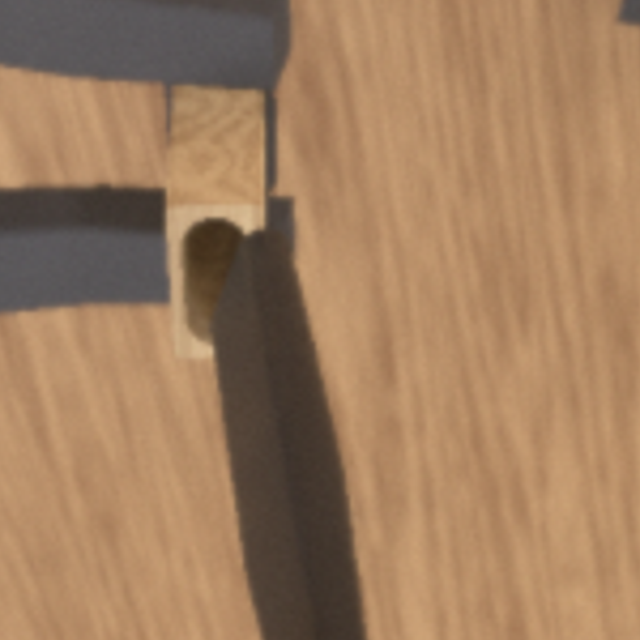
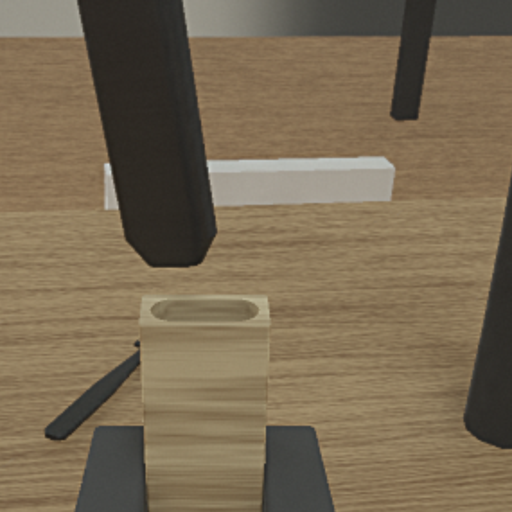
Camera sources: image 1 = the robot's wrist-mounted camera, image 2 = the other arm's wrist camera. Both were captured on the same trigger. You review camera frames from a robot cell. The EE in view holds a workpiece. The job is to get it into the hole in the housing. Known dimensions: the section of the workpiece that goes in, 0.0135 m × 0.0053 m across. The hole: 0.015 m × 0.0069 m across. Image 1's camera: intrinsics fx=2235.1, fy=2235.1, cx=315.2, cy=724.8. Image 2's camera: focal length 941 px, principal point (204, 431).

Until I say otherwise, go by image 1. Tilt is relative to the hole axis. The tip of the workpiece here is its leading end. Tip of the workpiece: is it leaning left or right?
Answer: Left.

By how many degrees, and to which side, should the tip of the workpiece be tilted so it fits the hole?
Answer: 4° to the right

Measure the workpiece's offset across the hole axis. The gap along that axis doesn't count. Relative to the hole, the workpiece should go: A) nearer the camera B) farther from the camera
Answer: B

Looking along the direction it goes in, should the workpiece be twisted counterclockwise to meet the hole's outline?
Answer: Yes.

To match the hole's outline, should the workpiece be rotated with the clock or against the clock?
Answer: against

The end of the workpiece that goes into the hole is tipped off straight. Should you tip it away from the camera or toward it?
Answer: toward

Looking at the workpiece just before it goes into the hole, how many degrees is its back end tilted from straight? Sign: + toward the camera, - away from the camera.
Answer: +9°

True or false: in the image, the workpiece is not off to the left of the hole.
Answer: True

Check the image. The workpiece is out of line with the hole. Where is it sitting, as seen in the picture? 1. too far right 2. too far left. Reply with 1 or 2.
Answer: 1
